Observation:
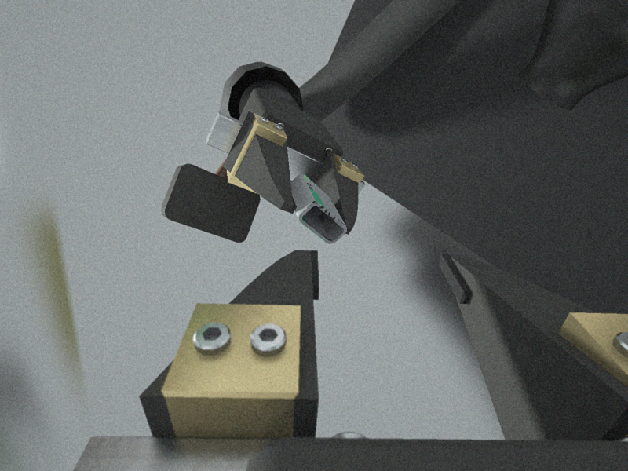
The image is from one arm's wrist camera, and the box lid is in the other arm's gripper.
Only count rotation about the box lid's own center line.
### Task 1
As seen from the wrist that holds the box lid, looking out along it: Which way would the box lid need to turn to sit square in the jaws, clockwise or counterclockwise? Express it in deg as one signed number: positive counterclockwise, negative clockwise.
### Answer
-17
